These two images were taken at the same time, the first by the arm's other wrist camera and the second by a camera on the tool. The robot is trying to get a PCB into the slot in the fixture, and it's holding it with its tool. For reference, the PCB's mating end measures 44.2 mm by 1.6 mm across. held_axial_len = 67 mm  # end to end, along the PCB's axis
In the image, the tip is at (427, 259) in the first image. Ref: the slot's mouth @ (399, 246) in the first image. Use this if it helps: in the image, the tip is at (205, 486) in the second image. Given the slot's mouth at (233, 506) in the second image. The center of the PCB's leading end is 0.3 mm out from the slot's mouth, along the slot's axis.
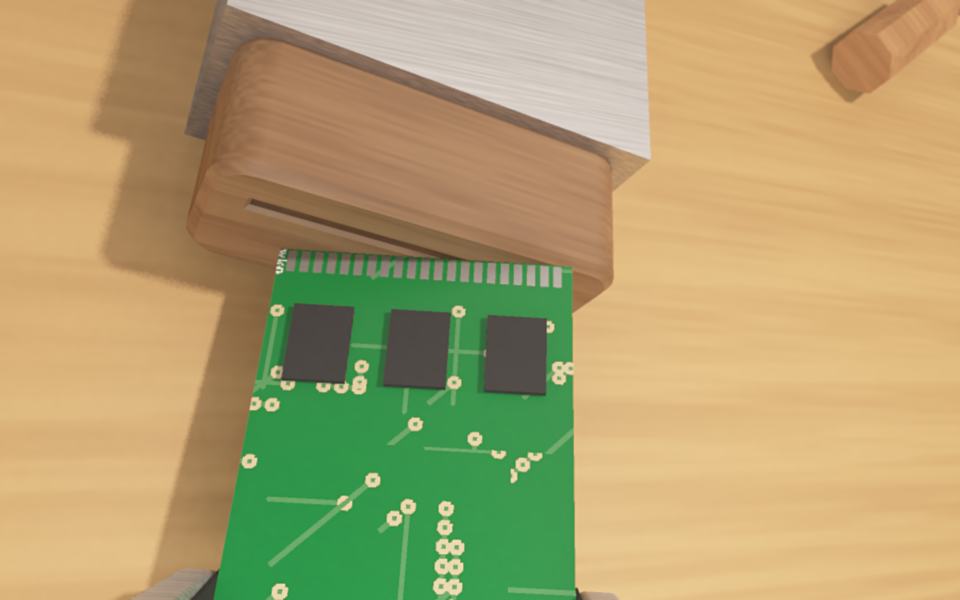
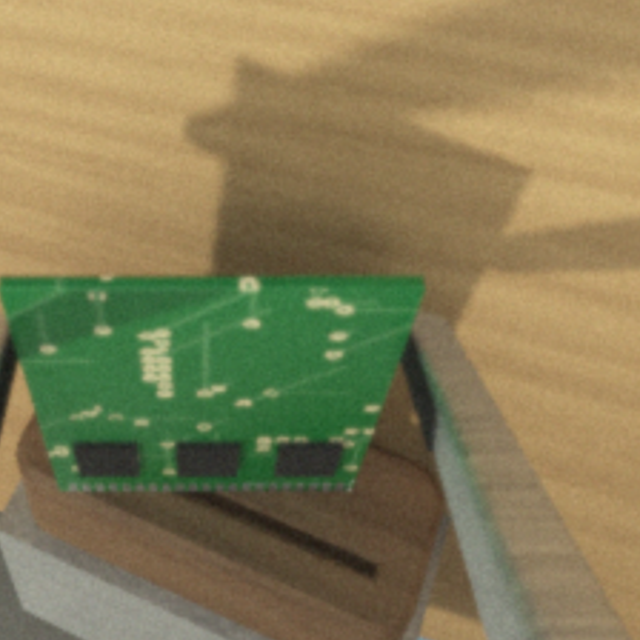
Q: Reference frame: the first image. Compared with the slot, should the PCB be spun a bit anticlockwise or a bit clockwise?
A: clockwise
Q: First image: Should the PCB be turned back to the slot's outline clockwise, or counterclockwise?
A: clockwise
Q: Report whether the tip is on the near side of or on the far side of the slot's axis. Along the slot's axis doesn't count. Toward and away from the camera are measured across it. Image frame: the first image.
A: far side
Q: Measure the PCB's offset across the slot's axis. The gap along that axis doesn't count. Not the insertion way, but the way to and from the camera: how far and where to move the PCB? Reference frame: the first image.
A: 3 mm closer to the camera
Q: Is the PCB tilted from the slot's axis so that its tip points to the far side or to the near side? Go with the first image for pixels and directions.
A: far side
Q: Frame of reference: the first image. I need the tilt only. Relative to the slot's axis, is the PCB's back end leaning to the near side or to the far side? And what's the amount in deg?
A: 4° to the near side
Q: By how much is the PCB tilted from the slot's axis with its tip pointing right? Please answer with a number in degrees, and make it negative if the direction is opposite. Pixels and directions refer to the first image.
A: 0
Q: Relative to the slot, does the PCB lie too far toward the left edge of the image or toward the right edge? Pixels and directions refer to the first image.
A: It lies too far toward the right edge.
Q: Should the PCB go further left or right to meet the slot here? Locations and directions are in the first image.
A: left
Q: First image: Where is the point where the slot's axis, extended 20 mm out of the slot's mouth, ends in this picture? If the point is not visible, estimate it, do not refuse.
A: (386, 370)
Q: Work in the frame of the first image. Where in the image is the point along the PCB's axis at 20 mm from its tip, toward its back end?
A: (416, 378)
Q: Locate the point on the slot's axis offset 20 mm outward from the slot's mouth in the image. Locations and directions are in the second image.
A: (237, 451)
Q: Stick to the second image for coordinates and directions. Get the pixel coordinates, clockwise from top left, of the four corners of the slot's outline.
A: (103, 442), (378, 562), (373, 576), (97, 454)
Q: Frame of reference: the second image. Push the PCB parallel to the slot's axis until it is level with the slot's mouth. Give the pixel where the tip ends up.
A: (205, 487)
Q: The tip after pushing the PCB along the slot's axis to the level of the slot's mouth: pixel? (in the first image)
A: (427, 257)
